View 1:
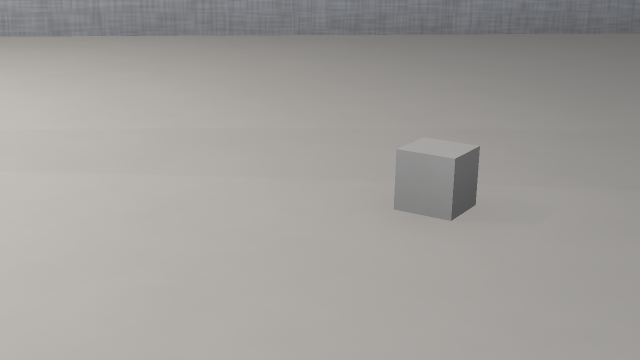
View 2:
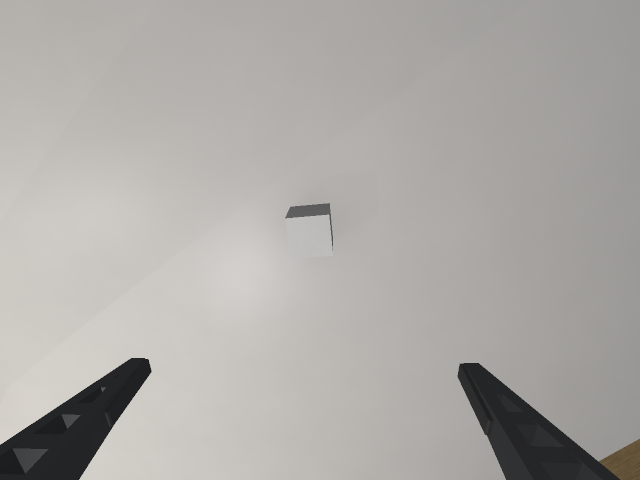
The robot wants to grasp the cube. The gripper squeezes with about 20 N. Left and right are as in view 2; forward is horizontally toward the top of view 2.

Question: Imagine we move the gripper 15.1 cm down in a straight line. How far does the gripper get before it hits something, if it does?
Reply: All the way
